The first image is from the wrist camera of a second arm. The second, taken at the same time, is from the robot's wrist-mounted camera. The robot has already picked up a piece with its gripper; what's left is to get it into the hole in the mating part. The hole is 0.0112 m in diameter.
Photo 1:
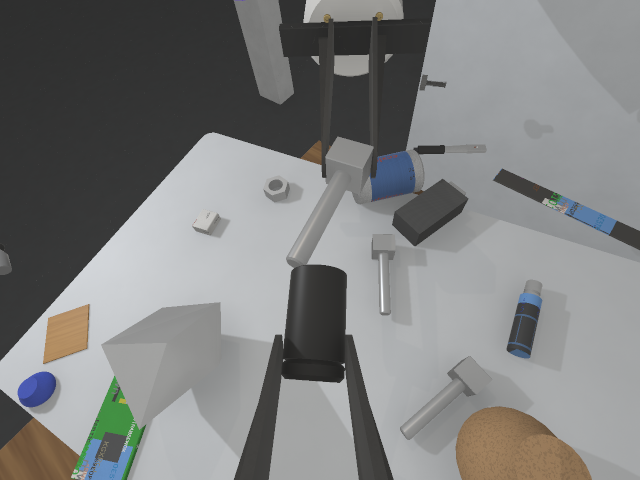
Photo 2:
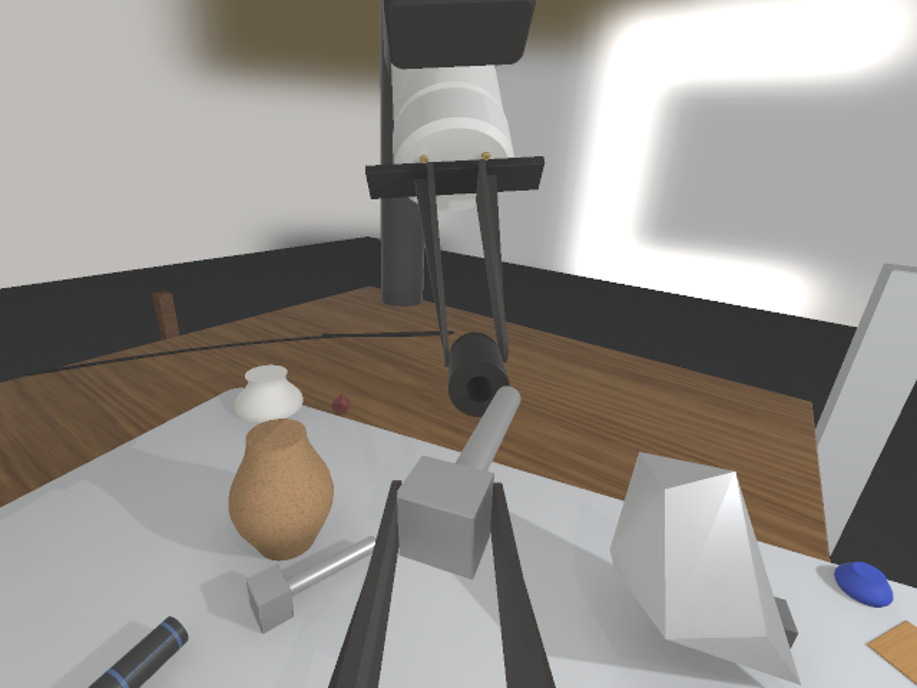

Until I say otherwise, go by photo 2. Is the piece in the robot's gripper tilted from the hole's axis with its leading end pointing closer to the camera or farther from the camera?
Closer
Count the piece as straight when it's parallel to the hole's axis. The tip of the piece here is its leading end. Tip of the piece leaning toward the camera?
Yes
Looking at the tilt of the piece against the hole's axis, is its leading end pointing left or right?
Right
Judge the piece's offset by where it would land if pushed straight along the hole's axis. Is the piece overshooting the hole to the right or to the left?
right
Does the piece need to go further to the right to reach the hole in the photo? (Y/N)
N
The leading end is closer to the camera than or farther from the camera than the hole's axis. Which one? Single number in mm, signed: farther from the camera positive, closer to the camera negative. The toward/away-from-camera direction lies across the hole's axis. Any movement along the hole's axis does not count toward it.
3.7
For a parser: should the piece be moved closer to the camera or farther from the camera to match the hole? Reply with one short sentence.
It should be moved closer to the camera.
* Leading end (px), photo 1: (294, 264)
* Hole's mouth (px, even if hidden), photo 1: (318, 273)
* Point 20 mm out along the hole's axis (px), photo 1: (321, 233)
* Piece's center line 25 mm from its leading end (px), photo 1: (317, 223)
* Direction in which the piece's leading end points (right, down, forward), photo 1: [-0.42, 0.78, -0.46]
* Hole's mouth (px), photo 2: (479, 389)
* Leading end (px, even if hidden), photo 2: (509, 396)
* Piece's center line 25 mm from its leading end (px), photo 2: (490, 430)
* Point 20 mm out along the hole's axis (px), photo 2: (482, 410)
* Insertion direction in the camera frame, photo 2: [0.01, -0.28, 0.96]
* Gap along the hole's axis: 4.2 mm
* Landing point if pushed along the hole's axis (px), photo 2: (507, 392)
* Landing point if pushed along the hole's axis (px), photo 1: (293, 273)
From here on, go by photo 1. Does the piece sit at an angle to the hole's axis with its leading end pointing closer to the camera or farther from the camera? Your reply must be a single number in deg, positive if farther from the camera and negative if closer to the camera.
-5
